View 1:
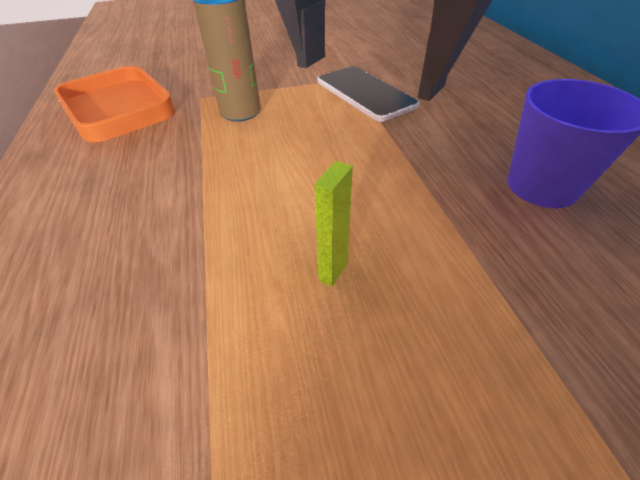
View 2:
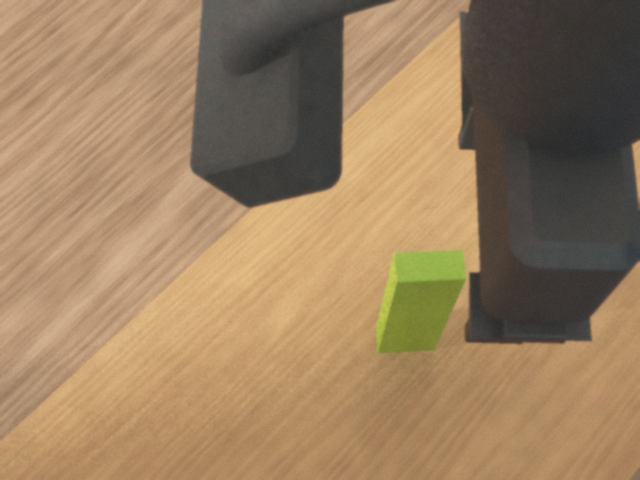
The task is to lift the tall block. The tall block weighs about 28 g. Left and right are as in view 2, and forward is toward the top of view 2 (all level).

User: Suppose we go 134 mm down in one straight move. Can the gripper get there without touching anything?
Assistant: No
